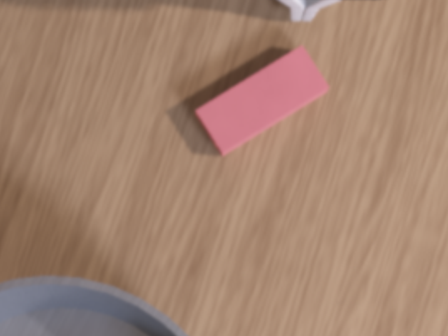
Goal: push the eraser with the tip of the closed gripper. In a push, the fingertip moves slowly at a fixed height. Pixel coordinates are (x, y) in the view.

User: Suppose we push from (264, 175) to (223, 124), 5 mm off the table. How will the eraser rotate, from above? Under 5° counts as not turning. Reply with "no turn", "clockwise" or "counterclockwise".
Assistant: clockwise
